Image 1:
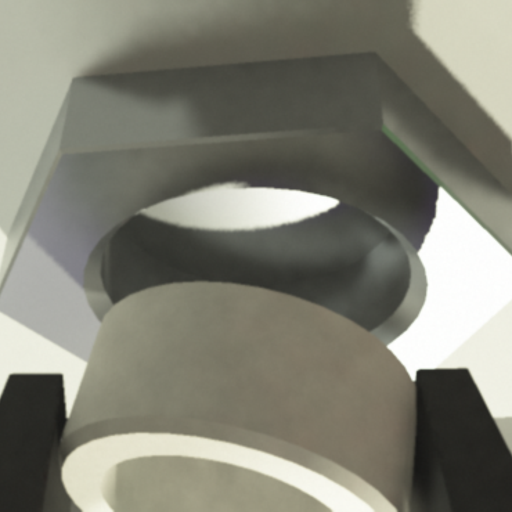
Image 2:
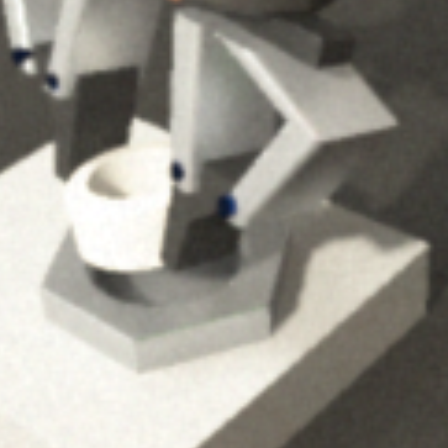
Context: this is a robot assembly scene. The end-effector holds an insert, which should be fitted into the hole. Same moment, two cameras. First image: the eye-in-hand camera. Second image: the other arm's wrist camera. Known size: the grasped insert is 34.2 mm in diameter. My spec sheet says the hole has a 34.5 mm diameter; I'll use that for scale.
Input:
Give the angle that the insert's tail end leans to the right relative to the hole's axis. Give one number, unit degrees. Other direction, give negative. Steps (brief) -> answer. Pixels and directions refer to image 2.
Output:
Leading end at x=153, y=229
10 mm back along its center line: x=144, y=190
If it were straight, that would be at x=148, y=193
The difference has a component of 4.3 px to the left
At about 4.56 px/mm, that's 4.3 / 4.56 = 0.9 mm
Its tail end leans asin(0.9 / 10) = 5° that way, so its leading end points to the right
Answer: -5
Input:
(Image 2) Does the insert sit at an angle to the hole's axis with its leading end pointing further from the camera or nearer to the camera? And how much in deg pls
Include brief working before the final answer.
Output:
If it were straight, the insert would be seen about 54° from end-on
It's seen about 63° from end-on
Its tail end leans 63 - 54 = 9° further from the camera, so its leading end points nearer to the camera
Answer: nearer, 9°
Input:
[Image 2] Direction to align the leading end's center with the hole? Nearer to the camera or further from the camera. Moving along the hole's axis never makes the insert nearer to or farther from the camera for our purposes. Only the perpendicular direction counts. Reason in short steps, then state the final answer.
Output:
Image 2: leading end at x=153, y=229, hole at x=166, y=253
Image 1: leading end at x=253, y=377, hole at x=254, y=294
Let g be the gap along the axis, d the offset away from image 2's camera, and s the offset to the right in image 2
s ≈ -2.2 mm
In image 2 it looks 5.7 mm out along the axis: 0.79 g + 0.61 d = 5.7
In image 1 it looks 8.4 mm out along the axis: 0.85 g - 0.29 d - 0.43 s = 8.4
Solving: g = 8.3 mm, d = -1.4 mm
Answer: further
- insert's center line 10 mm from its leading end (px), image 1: x=233, y=472
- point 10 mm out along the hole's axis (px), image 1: x=254, y=381
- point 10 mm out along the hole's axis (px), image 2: x=162, y=218
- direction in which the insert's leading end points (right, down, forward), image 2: [0.18, 0.87, 0.45]
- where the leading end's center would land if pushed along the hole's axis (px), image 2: x=157, y=258
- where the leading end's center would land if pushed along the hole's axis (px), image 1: x=253, y=307
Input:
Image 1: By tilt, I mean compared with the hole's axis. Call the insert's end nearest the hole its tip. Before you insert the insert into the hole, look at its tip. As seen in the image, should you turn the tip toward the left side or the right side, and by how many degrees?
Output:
The left side, 11 degrees
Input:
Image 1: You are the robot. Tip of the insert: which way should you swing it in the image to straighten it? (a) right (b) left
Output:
b
